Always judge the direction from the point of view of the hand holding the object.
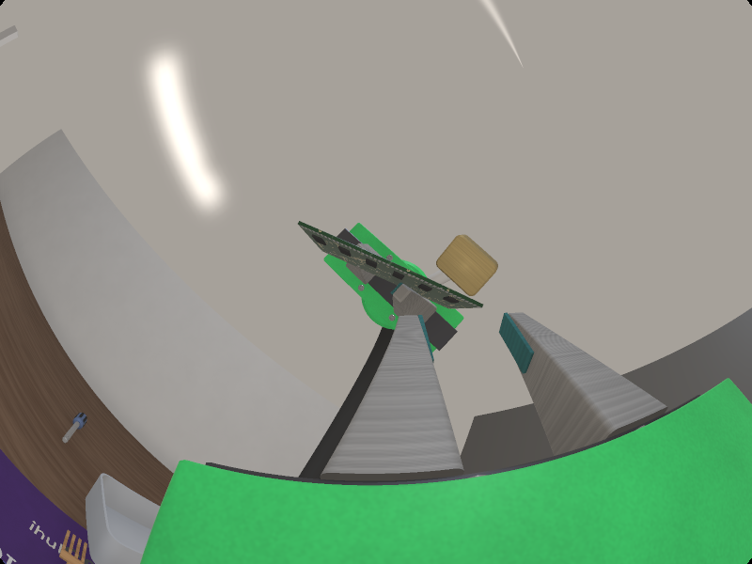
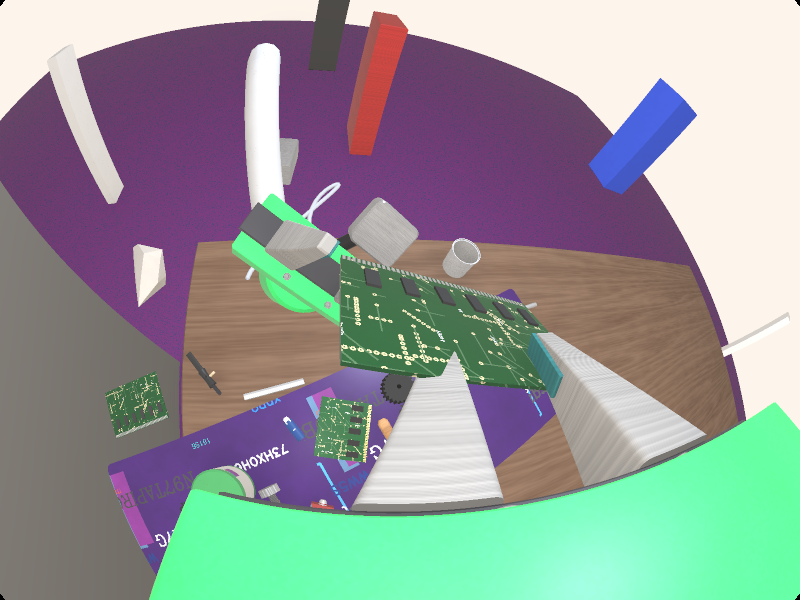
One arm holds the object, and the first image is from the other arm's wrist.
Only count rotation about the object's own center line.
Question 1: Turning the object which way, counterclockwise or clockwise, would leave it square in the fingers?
Counterclockwise
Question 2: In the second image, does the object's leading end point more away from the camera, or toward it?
Away
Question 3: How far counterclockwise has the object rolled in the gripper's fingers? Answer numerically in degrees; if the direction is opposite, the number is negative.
-20
